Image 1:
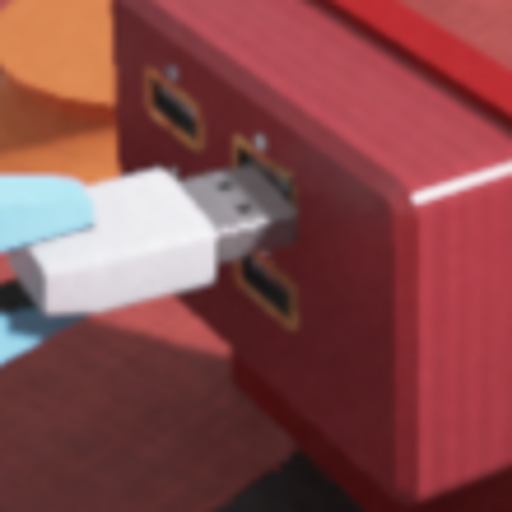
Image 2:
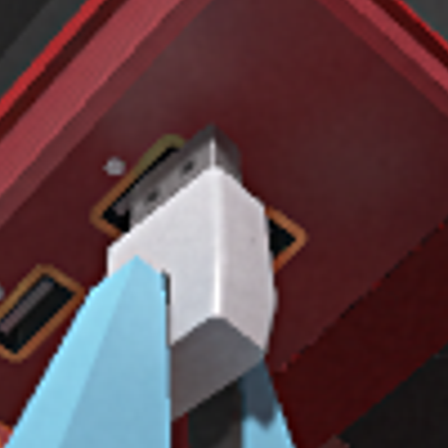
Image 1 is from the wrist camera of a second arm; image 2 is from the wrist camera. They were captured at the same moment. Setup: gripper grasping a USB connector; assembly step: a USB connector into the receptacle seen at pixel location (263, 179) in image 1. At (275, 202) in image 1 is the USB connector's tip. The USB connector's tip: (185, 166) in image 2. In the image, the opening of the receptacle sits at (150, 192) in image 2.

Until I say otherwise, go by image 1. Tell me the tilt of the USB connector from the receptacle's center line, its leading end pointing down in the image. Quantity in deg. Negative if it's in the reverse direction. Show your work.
Leading end at (275, 202)
30 mm back along its center line: (50, 259)
If it were straight, that would be at (58, 271)
The difference has a component of 14.2 px up in the image
At about 8.63 px/mm, that's 14.2 / 8.63 = 1.6 mm
Its tail end leans asin(1.6 / 30) = 3° that way, so its leading end points down in the image
Answer: +3

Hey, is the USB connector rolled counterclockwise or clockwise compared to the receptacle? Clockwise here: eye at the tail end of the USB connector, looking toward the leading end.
Clockwise

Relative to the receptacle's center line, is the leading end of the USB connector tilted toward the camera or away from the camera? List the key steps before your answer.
If it were straight, the USB connector would be seen about 63° from end-on
It's seen about 66° from end-on
Its tail end leans 66 - 63 = 3° away from the camera, so its leading end points toward the camera
Answer: Toward

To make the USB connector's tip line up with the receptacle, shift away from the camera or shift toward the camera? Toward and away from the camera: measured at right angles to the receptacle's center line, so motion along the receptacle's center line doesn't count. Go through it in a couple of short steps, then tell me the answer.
Image 1: leading end at (275, 202), receptacle at (263, 179)
Image 2: leading end at (185, 166), receptacle at (150, 192)
Let g be the gap along the axis, d the offset away from image 1's camera, and s the offset downward in image 1
s ≈ 3.1 mm
In image 1 it looks -0.6 mm out along the axis: 0.89 g + 0.45 d = -0.6
In image 2 it looks -2.5 mm out along the axis: 0.5 g + 0.85 d + 0.17 s = -2.5
Solving: g = 1.6 mm, d = -4.5 mm
Answer: Away

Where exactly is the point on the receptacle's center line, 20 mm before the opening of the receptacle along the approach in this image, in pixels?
(122, 223)

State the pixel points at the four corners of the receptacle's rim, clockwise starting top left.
(236, 142), (289, 182), (290, 218), (237, 176)

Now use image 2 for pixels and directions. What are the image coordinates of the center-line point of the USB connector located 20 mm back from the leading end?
(186, 278)

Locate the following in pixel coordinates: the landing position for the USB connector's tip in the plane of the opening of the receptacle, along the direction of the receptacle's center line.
(184, 159)

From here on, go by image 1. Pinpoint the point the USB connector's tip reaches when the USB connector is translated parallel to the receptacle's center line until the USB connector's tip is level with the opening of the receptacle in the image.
(286, 199)

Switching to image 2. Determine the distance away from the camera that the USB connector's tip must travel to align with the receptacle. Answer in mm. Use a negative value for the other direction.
+3.7
